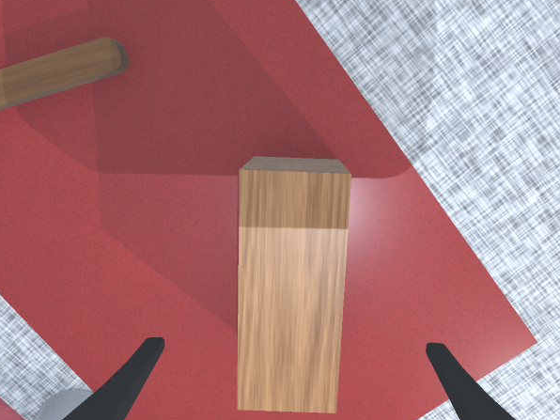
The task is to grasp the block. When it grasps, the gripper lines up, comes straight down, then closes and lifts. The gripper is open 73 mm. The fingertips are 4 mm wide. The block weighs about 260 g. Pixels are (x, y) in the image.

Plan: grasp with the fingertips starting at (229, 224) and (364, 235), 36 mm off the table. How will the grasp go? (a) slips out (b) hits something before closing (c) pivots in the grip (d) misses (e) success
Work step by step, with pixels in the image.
Way in: clear.
The fingers overlap it by 34 mm from their tips.
Width at the pads: 50 mm
Once gripped, the pads press on it head-on.
Weight: about 260 g
Center of mass: (292, 274), 26 mm horizontally from the middle of where it's gripped
The pads can hold that.
Answer: e
